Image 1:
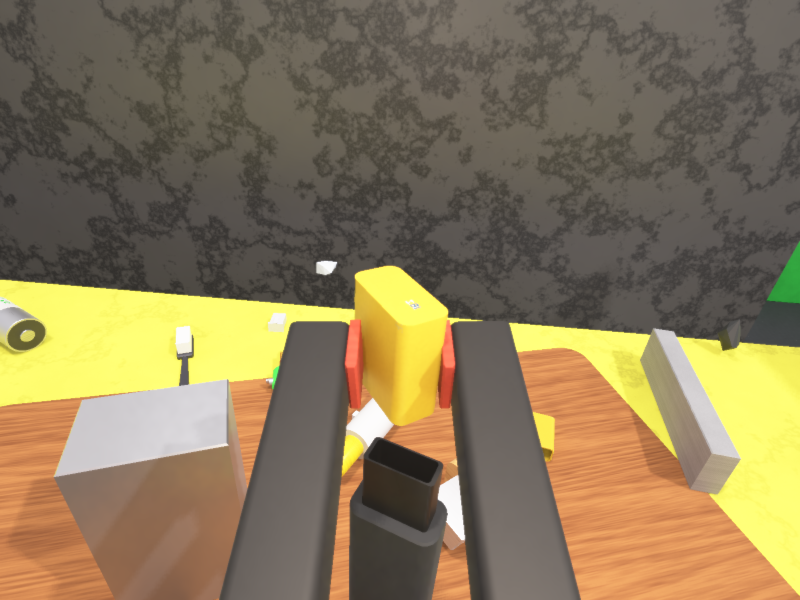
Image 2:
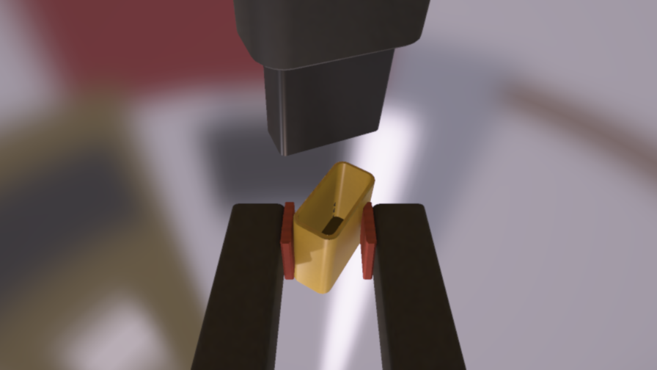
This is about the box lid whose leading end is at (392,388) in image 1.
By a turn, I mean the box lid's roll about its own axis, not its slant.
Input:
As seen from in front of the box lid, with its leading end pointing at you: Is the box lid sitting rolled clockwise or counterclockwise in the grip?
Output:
clockwise
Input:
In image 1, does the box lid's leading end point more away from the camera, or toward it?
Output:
away
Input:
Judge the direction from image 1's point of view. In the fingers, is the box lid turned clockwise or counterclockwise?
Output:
counterclockwise
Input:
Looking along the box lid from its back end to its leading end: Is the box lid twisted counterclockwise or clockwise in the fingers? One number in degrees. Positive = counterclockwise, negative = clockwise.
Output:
30
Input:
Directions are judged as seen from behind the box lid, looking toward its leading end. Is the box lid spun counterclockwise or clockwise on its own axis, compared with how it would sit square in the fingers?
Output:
counterclockwise
